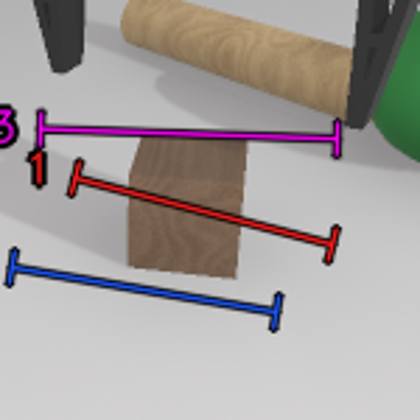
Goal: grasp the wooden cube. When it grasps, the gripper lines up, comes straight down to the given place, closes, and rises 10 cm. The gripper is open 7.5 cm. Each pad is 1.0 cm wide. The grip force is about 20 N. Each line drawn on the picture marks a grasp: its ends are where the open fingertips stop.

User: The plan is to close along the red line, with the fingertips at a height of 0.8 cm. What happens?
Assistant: It's held firmly, and lifts cleanly.
